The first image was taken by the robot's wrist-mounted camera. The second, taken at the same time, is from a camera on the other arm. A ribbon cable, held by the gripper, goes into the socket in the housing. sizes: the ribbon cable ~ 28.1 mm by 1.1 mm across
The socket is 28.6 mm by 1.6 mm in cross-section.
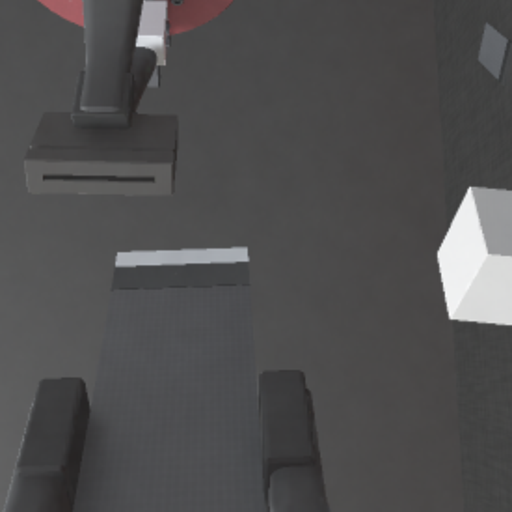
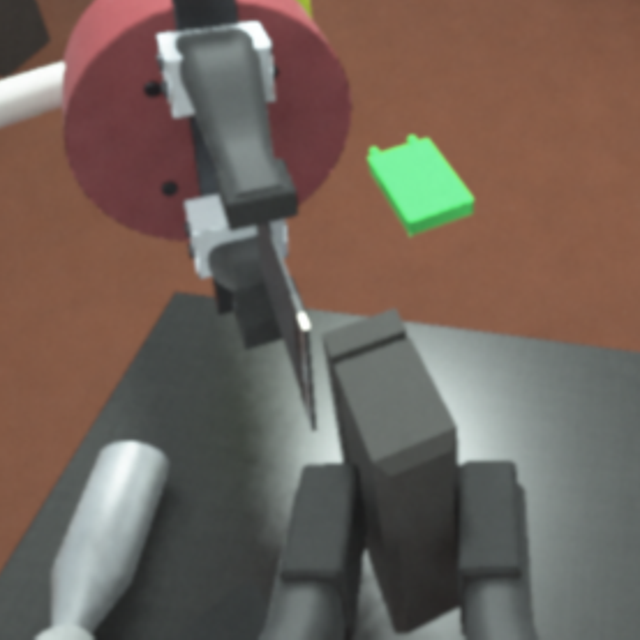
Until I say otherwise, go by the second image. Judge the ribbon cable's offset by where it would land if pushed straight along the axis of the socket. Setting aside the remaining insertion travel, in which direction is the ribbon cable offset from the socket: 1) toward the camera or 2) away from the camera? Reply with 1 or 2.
2

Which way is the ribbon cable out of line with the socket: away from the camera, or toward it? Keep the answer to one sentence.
It is out of line away from the camera.

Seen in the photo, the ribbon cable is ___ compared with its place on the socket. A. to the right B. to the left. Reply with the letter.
B

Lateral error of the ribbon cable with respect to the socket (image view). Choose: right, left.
Left
